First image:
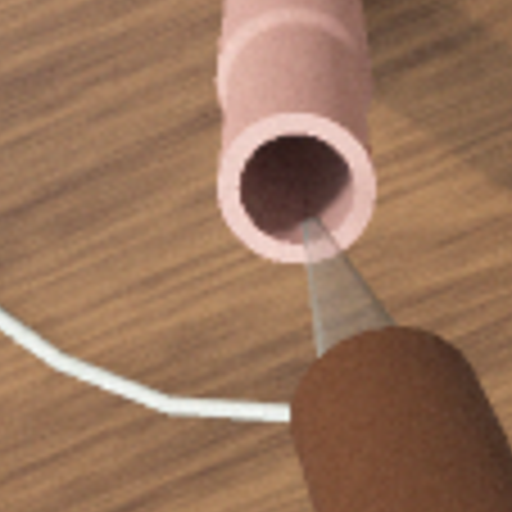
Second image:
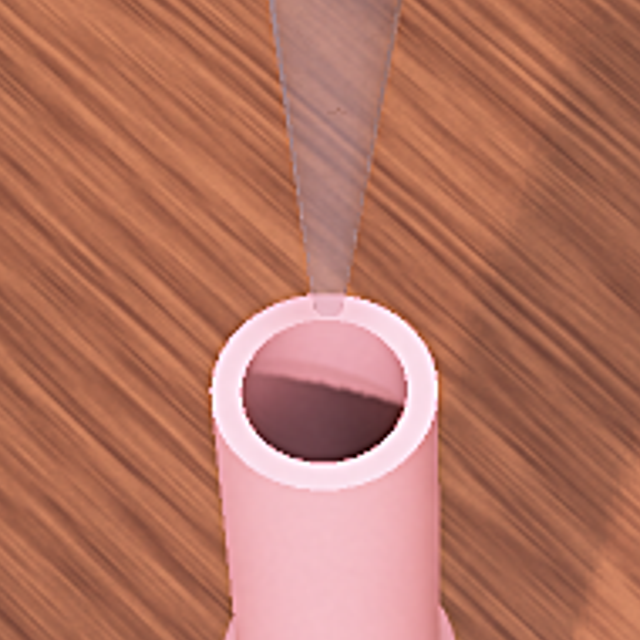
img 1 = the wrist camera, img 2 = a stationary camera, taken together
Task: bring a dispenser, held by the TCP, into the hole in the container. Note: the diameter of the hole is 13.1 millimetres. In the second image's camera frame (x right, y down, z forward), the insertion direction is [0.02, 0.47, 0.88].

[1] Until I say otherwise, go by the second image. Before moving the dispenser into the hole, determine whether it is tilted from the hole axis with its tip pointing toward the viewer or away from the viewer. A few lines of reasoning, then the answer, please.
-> If it were straight, the dispenser would be seen about 31° from end-on
It's seen about 41° from end-on
Its back end leans 41 - 31 = 10° away from the viewer, so its tip points toward the viewer
Answer: Toward
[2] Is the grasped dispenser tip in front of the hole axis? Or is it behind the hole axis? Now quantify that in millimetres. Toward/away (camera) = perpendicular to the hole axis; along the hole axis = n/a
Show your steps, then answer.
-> The second image: tip at [328, 306], hole at [324, 390]
The first image: tip at [312, 226], hole at [297, 189]
Let g be the gap along the axis, d the offset away from the second image's camera, and s the offset to the right in the second image
s ≈ 0.7 mm
In the second image it looks 6.5 mm out along the axis: 0.5 g + 0.86 d = 6.5
In the first image it looks 1.6 mm across the axis (right is positive): 0.96 d - 0.28 s = 1.6
Solving: g = 9.8 mm, d = 1.9 mm
Answer: Behind, 1.9 mm
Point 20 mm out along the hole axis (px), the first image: [298, 247]
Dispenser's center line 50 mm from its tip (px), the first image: [402, 451]
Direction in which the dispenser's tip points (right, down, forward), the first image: [-0.27, -0.50, 0.82]
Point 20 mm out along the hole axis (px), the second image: [316, 255]
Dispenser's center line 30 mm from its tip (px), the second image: [334, 28]
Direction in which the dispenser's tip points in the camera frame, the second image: [-0.02, 0.61, 0.79]
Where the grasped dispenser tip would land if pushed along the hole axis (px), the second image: [331, 370]
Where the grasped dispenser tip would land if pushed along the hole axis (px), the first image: [311, 199]
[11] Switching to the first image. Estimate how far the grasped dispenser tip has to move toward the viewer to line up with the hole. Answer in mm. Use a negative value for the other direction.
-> 1.2
